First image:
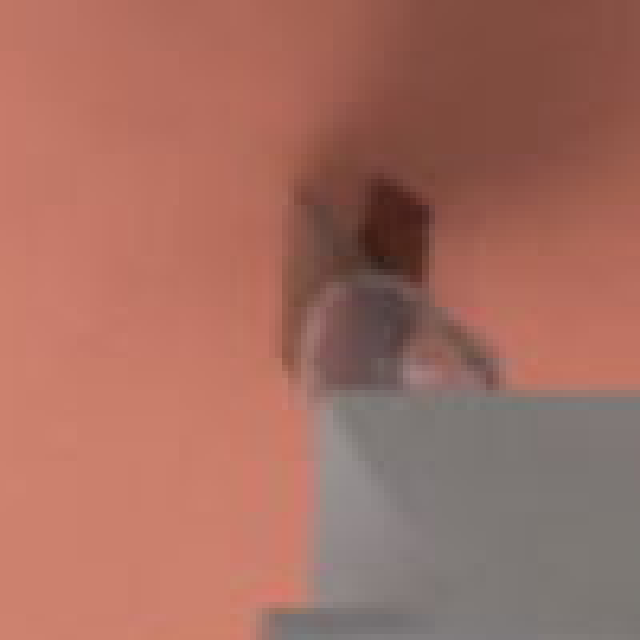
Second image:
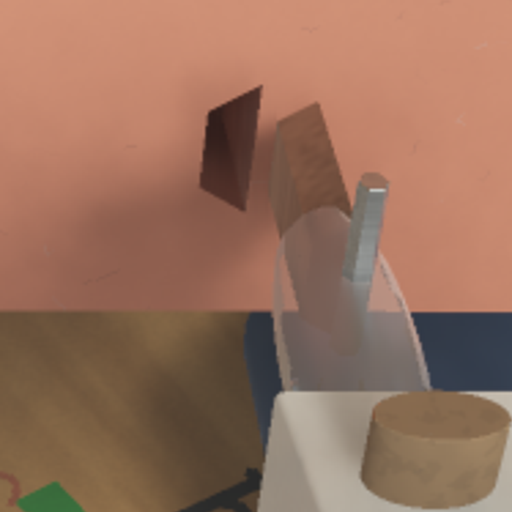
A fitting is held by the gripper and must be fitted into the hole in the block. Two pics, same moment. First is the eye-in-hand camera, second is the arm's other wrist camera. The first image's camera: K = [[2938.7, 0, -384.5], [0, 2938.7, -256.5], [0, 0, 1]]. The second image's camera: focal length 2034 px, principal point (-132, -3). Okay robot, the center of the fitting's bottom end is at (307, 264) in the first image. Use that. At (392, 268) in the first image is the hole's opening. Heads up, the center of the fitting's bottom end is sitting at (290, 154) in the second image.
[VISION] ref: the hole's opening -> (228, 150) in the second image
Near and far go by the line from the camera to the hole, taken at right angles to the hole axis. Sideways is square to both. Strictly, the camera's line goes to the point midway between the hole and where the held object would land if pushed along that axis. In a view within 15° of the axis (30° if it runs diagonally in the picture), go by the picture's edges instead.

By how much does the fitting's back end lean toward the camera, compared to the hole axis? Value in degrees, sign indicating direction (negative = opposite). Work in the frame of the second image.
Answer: 0
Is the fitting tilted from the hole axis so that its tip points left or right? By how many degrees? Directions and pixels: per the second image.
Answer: 0 degrees
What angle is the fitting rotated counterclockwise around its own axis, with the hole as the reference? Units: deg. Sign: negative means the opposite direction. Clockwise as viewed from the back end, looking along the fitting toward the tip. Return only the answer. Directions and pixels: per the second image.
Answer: 0
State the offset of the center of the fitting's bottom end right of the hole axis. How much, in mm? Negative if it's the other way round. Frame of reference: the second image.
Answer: +5.3
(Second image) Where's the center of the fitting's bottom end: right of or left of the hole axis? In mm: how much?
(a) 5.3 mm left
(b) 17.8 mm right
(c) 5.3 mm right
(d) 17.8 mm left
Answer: c
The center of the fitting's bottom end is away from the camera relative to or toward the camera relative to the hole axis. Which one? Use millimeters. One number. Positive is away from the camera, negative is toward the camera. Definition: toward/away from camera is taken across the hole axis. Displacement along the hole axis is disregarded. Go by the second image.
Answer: +2.0
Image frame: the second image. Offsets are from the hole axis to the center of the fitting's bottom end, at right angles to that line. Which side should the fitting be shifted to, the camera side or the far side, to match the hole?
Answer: The camera side, 2.0 mm.
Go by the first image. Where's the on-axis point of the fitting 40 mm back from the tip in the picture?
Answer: (481, 567)
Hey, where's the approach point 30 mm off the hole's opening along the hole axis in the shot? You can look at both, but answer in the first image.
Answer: (530, 481)
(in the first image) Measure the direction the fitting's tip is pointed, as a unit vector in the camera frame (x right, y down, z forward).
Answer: [0.00, -0.22, 0.97]
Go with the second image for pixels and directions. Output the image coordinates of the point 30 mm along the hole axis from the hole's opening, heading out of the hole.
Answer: (284, 385)
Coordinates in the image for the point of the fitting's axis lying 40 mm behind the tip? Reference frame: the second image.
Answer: (384, 485)
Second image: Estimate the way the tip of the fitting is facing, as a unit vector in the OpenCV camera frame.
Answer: [0.00, -0.55, 0.84]
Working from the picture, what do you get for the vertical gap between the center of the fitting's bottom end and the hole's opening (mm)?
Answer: 0.2 mm
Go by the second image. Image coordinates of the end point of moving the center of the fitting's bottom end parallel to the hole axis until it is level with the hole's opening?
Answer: (290, 153)
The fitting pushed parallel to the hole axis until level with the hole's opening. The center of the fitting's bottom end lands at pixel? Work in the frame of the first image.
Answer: (307, 263)
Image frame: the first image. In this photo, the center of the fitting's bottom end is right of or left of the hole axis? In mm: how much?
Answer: Left, 4.6 mm
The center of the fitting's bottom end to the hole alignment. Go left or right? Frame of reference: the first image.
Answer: Right
